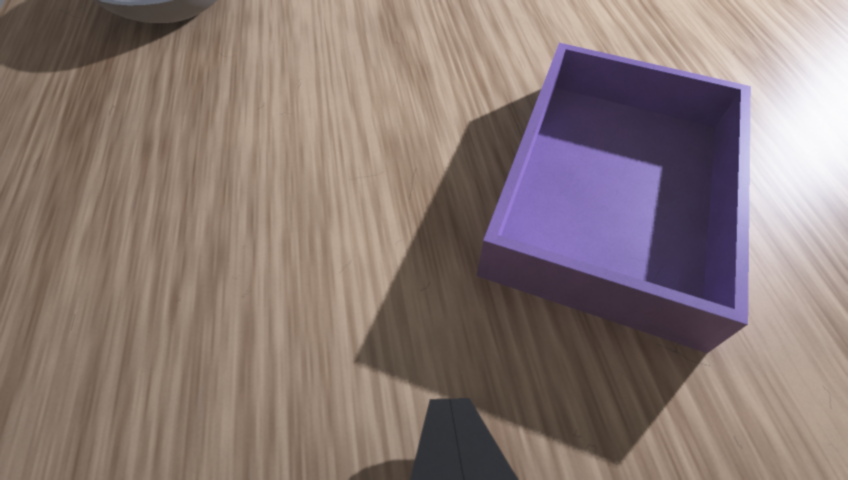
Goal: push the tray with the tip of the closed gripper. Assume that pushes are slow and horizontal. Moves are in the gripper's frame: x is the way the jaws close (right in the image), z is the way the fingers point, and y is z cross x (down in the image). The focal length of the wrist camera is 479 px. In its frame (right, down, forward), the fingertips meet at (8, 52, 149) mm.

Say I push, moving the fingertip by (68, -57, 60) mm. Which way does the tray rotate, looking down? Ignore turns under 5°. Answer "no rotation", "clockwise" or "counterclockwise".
no rotation

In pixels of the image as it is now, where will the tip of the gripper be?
(604, 196)

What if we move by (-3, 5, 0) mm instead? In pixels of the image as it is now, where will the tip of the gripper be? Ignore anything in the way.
(440, 422)
